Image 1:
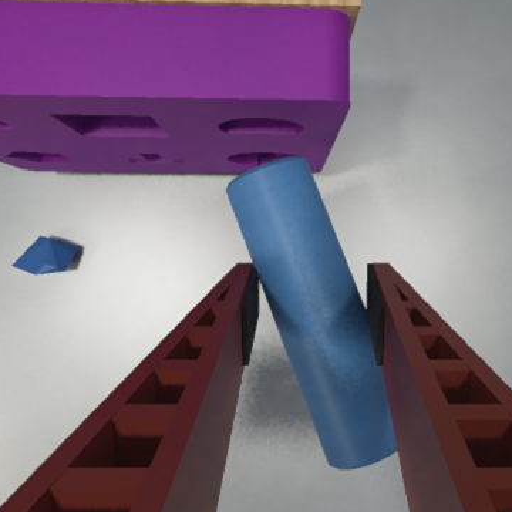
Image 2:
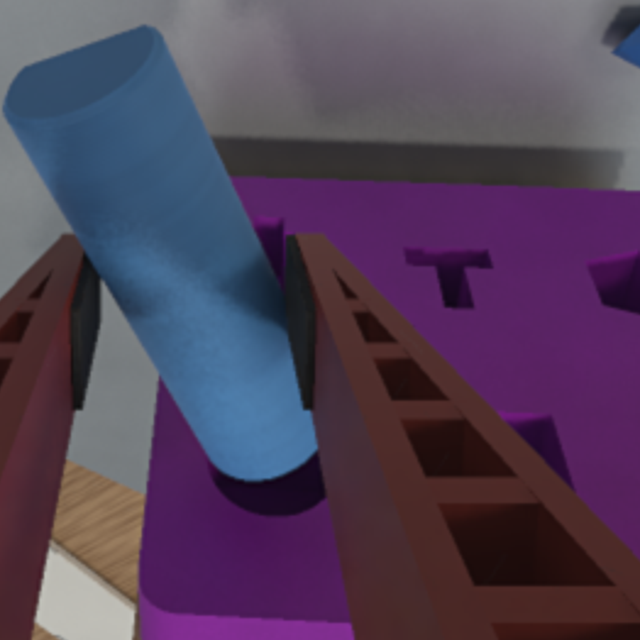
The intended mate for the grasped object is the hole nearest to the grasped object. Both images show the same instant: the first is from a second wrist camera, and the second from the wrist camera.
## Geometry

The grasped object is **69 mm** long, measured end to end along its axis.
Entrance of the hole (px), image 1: [261, 128]
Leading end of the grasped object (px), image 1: [265, 171]
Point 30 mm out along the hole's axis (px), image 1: [259, 247]
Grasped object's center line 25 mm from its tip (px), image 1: [301, 267]
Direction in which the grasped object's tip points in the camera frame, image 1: [-0.37, -0.92, 0.12]
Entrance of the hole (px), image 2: [272, 457]
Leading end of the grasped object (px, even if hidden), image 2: [268, 422]
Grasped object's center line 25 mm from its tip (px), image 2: [211, 315]
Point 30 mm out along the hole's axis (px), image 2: [281, 327]
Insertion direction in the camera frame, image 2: [0.00, 0.84, 0.55]
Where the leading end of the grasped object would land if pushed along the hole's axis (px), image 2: [265, 468]
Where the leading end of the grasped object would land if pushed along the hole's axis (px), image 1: [265, 126]
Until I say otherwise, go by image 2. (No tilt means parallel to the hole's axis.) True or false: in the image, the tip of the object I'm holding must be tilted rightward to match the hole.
False
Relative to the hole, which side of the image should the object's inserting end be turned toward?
Left
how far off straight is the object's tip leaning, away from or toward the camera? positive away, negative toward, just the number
+3°
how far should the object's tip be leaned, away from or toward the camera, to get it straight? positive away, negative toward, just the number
-3°
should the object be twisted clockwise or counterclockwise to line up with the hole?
clockwise
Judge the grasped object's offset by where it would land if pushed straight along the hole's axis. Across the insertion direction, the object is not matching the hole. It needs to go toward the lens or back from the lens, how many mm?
Back from the lens, 2.2 mm.
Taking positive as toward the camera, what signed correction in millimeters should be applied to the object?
-2.2 mm
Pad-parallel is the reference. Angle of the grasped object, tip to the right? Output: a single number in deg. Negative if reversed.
21
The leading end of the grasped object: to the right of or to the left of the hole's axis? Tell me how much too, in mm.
1.0 mm left
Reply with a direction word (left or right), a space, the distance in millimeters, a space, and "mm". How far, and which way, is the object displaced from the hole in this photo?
left 1.0 mm
